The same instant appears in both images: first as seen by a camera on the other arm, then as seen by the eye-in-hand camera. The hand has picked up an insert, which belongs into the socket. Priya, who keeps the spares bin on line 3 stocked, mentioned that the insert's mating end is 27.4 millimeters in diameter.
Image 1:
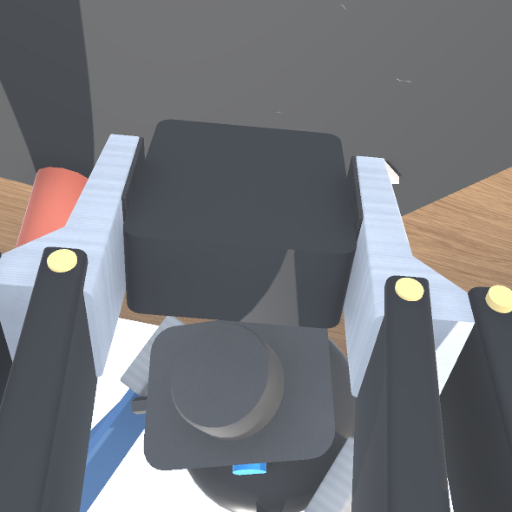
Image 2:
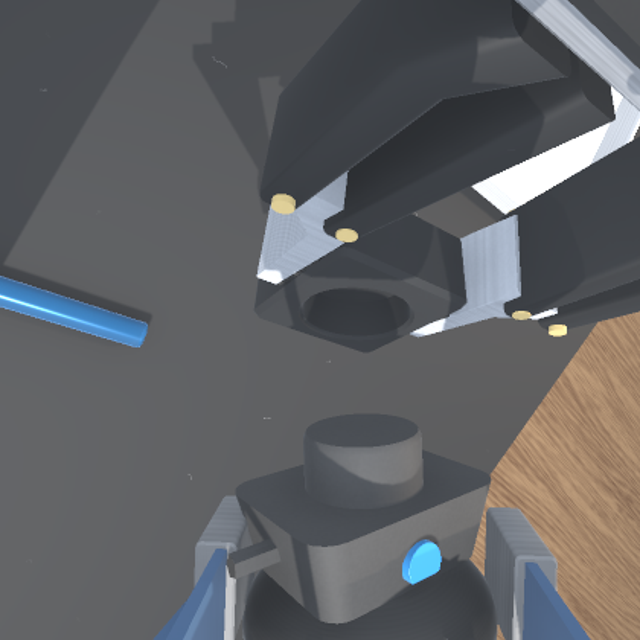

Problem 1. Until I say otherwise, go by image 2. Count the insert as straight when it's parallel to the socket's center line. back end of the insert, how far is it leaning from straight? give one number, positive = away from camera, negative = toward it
+31.8°
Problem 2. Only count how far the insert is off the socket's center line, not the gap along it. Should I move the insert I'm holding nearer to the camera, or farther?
I should move it farther.
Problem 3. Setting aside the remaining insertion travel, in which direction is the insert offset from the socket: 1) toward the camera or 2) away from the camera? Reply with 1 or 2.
1
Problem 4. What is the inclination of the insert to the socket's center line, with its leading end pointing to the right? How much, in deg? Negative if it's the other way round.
-3.5
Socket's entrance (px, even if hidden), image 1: [244, 249]
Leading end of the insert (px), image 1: [218, 373]
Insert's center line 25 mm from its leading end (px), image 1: [250, 398]
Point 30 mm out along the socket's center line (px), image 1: [236, 339]
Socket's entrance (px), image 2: [356, 316]
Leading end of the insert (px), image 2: [361, 428]
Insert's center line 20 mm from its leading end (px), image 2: [365, 514]
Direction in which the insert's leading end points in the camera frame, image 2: [-0.04, -1.00, -0.01]
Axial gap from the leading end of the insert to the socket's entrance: 33.5 mm
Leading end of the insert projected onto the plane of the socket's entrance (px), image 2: [364, 301]
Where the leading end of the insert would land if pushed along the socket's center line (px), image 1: [226, 272]
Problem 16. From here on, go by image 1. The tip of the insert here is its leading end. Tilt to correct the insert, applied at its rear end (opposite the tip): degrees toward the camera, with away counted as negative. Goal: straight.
24.2°
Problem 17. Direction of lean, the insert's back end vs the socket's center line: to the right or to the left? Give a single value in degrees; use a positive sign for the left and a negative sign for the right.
-21.6
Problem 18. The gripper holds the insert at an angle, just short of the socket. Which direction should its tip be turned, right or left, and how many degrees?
Right, 21.6 degrees
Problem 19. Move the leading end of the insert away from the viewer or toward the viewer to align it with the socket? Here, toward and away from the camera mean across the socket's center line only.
Away
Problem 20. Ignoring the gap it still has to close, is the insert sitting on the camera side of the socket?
Yes
